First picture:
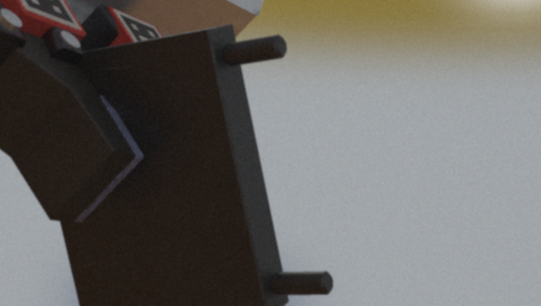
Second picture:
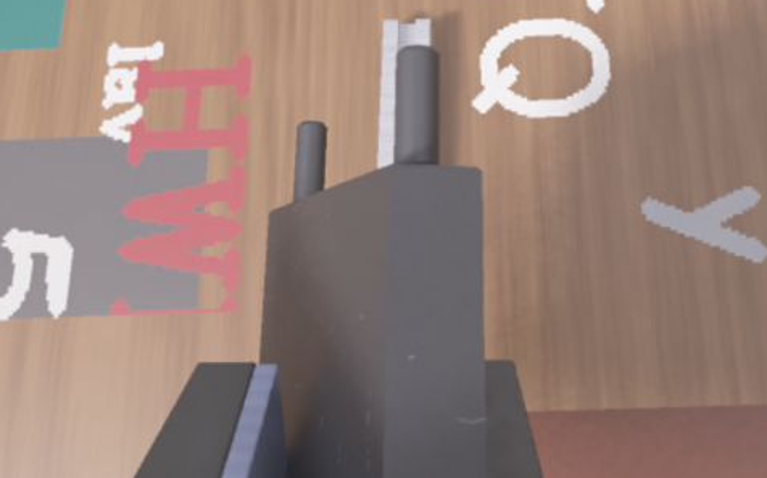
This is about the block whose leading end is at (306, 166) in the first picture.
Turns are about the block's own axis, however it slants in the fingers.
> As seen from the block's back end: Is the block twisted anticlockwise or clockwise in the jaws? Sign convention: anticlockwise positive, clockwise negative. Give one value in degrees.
-23
